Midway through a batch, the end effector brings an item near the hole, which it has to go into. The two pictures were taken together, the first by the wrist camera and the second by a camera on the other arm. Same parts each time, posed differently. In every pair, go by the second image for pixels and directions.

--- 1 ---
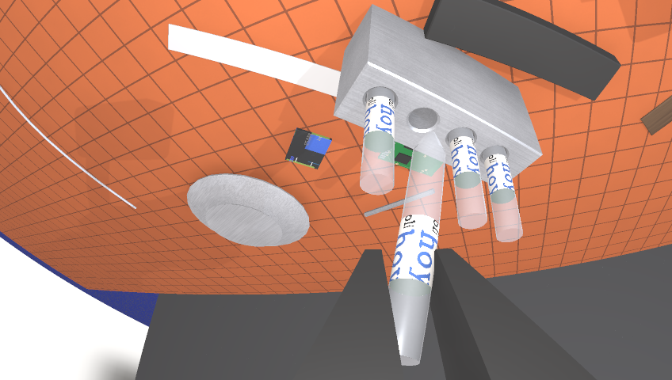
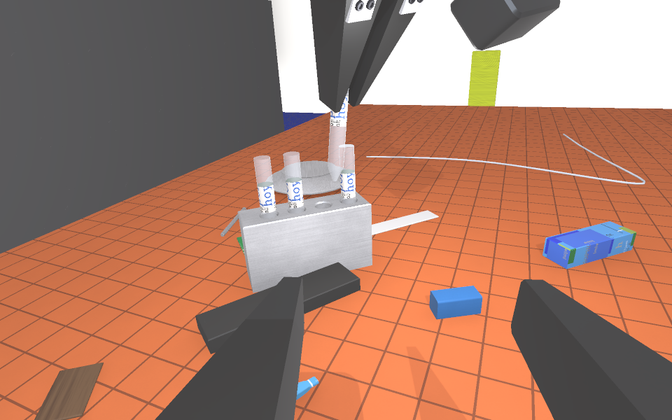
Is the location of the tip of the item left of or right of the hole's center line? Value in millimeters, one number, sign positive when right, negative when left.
9
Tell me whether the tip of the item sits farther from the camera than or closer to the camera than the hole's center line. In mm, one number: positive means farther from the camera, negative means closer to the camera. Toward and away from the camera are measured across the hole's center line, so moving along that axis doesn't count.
-10
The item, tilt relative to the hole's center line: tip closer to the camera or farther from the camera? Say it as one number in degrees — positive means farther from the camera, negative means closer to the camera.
-5

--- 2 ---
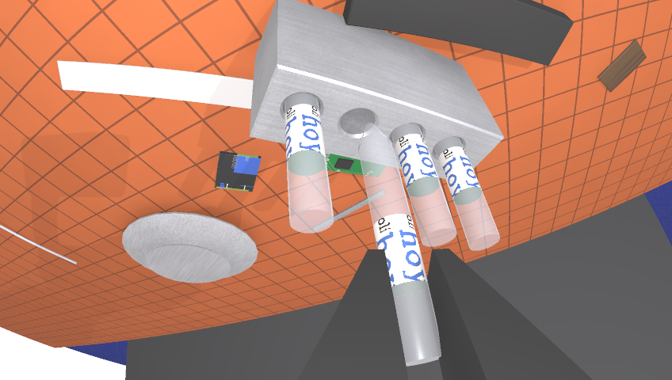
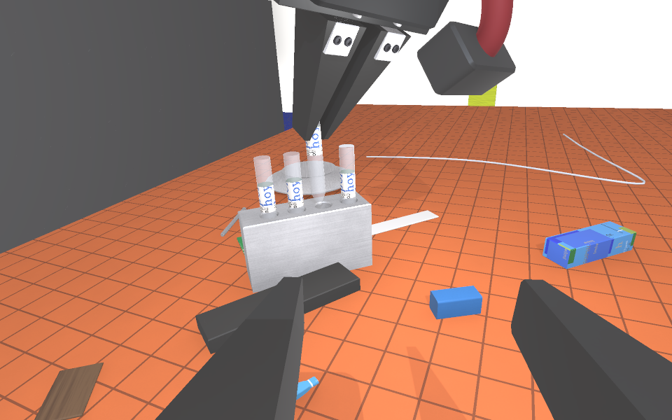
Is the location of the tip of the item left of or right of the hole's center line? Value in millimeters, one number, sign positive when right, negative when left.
-3
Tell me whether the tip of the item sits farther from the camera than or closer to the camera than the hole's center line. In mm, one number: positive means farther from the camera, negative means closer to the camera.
-3
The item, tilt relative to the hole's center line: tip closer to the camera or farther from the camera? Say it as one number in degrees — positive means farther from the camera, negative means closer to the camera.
-1

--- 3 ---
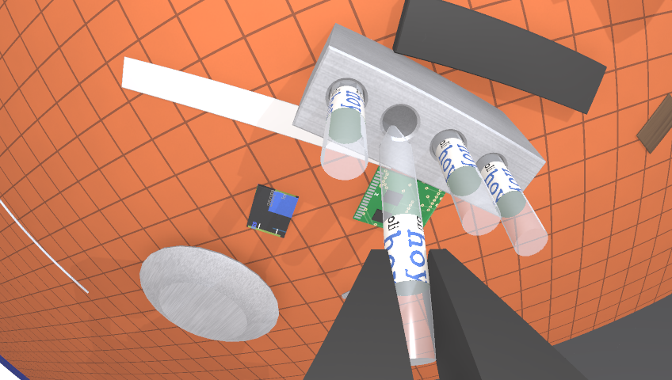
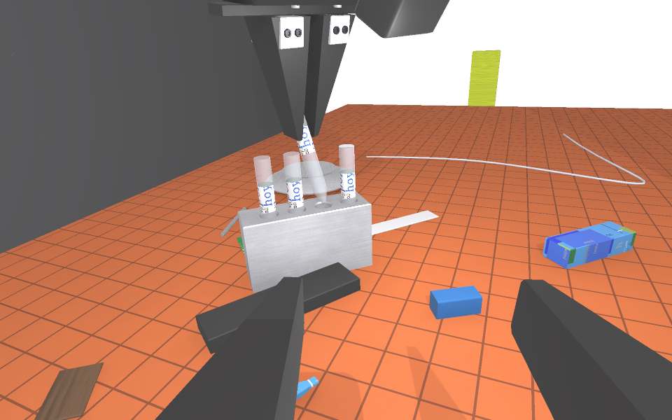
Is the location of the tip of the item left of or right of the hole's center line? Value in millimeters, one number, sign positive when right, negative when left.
1
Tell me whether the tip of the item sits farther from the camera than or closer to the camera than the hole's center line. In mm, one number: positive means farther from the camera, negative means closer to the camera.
3
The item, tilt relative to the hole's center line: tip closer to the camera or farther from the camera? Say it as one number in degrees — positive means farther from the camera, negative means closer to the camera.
-14

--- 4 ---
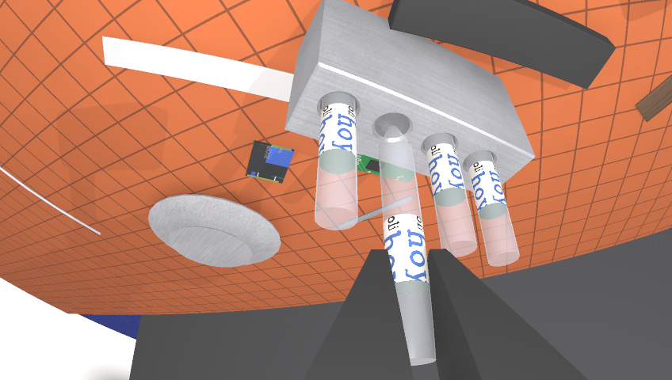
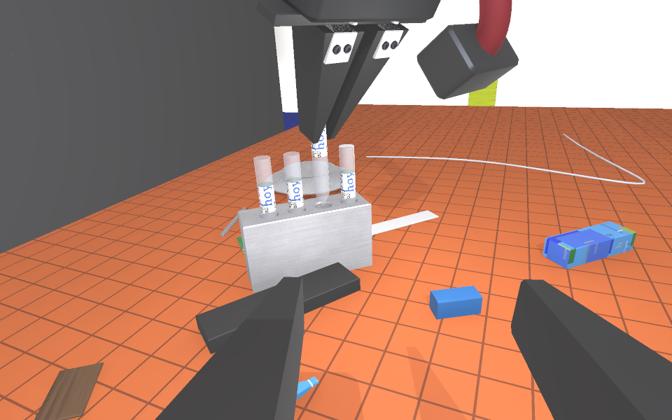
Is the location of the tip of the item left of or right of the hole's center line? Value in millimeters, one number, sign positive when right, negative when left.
0
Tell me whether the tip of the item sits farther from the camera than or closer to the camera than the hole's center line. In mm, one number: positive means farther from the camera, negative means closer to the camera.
0
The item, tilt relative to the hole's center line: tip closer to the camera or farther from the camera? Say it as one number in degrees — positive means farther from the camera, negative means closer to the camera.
0

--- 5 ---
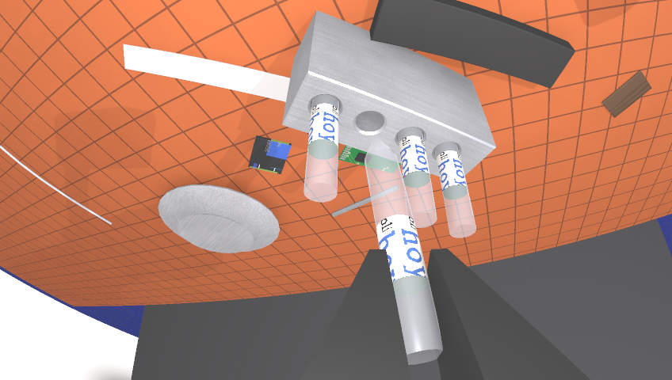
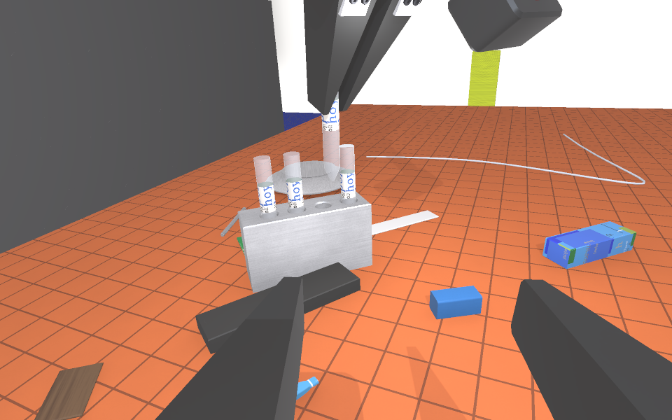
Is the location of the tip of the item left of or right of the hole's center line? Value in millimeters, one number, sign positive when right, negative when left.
8
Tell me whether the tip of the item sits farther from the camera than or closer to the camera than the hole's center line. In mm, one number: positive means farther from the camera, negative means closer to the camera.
-10
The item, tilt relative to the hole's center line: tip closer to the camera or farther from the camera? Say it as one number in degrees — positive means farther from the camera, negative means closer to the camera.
9

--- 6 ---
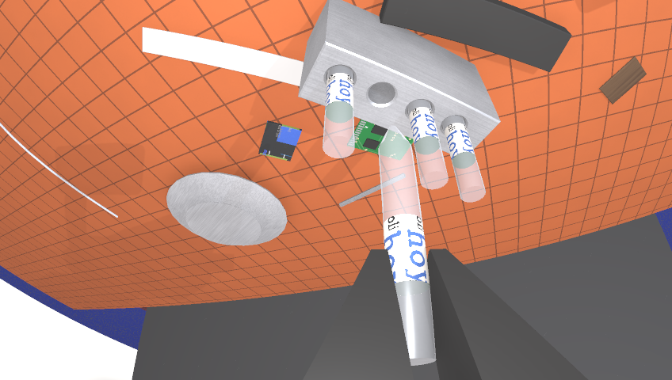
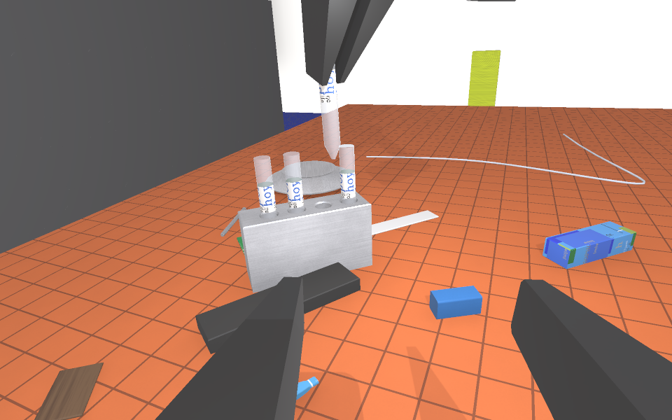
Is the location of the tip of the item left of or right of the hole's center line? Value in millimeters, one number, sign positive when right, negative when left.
9
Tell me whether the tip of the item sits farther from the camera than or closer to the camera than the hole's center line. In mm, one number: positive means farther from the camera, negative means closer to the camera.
-10
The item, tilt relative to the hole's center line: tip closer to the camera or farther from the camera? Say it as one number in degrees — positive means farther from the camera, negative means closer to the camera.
-2
